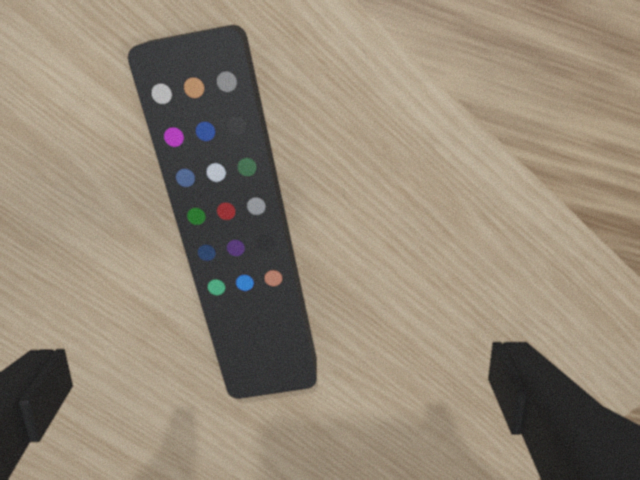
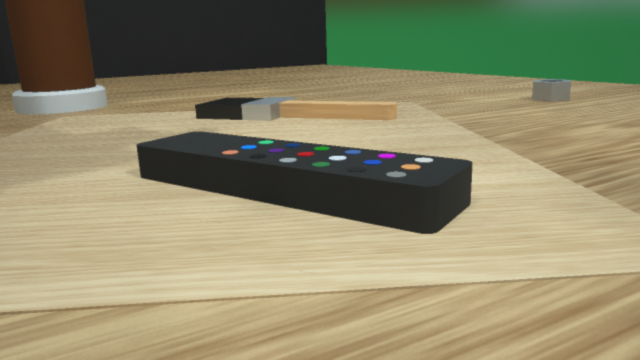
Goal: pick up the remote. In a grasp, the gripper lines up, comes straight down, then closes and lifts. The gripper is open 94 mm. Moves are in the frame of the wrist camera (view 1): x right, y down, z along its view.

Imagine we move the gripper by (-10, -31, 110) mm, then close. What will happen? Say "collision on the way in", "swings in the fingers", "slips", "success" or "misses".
success

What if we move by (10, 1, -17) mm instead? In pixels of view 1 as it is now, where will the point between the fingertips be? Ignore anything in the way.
(325, 388)

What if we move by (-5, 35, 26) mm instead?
(266, 472)

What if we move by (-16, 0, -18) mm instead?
(190, 382)
